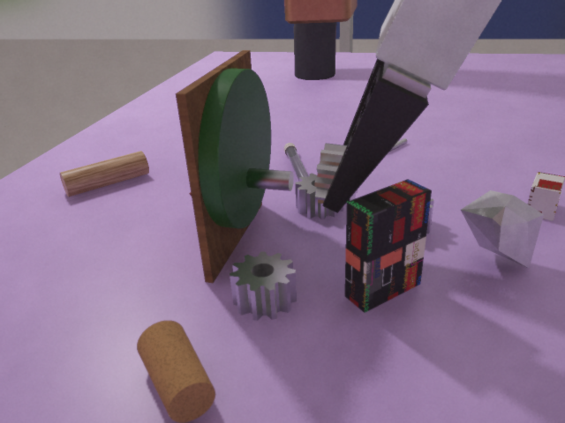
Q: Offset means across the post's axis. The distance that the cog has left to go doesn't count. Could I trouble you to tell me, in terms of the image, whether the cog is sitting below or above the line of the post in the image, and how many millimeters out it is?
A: Above, 6.7 mm
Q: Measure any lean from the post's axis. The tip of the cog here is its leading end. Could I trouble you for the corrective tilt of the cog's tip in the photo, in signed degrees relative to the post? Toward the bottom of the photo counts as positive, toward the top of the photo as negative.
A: +4°
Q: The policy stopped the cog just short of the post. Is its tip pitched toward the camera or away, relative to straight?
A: Its tip is pitched away from the camera.
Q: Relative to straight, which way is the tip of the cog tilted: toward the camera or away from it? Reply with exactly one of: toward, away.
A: away
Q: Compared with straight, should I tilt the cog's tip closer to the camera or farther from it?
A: Closer to the camera.
